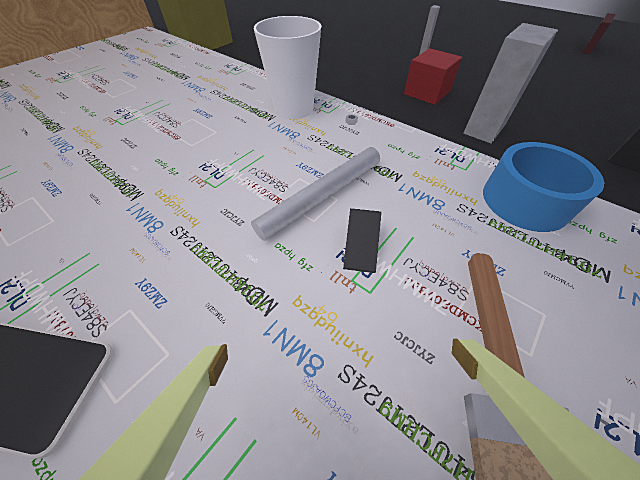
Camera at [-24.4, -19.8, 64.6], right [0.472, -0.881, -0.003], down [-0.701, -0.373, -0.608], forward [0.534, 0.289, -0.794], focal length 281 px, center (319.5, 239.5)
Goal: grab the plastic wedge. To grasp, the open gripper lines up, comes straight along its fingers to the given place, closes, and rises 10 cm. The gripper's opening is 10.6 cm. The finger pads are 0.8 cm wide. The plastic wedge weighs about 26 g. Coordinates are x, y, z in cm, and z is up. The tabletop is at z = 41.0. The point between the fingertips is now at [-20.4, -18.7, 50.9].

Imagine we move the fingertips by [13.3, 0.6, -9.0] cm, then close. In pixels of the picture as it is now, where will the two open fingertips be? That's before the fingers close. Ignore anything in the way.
[334, 251] and [441, 249]

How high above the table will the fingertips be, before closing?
1.0 cm

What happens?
It slips out of the fingers as they lift.

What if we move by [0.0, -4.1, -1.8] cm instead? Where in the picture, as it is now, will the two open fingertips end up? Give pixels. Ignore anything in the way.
[305, 404] and [524, 398]

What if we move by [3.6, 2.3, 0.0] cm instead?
[236, 273] and [424, 269]

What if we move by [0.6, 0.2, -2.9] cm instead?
[244, 353] and [431, 349]

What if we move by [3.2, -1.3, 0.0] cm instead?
[287, 308] and [490, 303]

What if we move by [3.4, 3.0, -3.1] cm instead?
[237, 295] and [399, 291]

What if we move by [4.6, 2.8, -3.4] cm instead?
[252, 283] and [406, 280]

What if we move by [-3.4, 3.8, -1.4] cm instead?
[127, 386] and [345, 380]

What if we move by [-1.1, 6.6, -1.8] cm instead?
[132, 321] and [318, 317]
